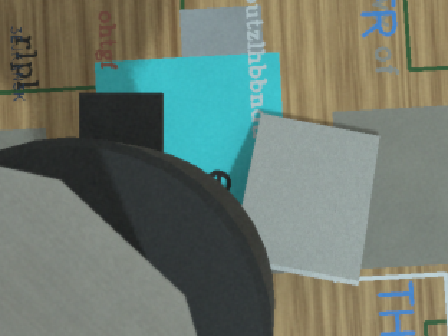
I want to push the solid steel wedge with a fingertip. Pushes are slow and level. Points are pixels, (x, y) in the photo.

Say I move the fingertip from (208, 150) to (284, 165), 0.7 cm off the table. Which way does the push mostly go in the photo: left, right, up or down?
right

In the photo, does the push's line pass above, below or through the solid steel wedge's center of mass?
Above it

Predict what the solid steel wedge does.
It slides, and turns clockwise by about 15° (seen from above).
